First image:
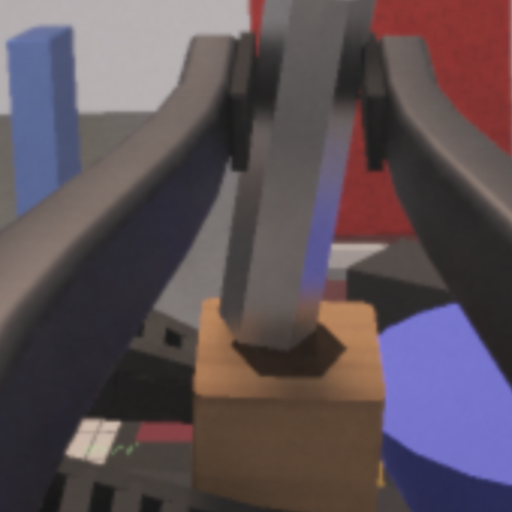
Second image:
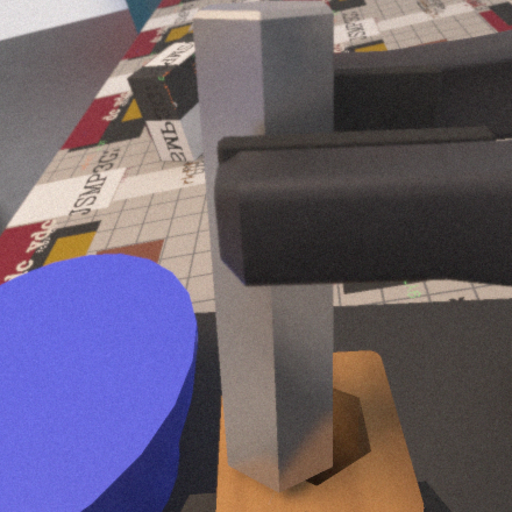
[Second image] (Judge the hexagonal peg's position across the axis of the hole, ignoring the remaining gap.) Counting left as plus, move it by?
-3.7 mm
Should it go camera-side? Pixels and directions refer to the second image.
No.
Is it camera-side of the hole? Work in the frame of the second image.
Yes.
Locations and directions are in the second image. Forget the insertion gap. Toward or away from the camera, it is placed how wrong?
Too much toward the camera
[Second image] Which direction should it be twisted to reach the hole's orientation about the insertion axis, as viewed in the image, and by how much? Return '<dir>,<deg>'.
counterclockwise,4
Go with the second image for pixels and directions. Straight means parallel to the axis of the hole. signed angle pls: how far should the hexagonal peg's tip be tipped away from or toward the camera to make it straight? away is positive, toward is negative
+6°
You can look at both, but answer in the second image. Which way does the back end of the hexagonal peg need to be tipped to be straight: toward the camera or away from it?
The back end needs to be tipped toward the camera.
